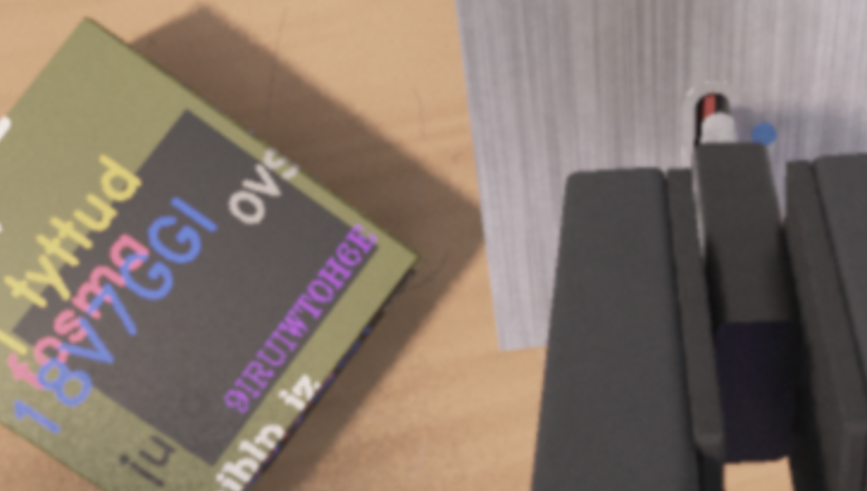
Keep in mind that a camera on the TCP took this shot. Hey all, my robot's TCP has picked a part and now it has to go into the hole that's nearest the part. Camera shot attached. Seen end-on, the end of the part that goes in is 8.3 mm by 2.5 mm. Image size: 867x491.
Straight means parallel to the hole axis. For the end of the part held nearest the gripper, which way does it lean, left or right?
left
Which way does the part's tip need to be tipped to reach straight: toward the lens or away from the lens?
Toward the lens, by 2°.
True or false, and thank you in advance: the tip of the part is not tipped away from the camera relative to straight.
False
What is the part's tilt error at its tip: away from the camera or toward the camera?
The tip is off by 2° away from the camera.
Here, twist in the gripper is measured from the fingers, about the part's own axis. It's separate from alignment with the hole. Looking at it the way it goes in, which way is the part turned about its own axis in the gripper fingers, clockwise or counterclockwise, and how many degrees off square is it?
3° clockwise
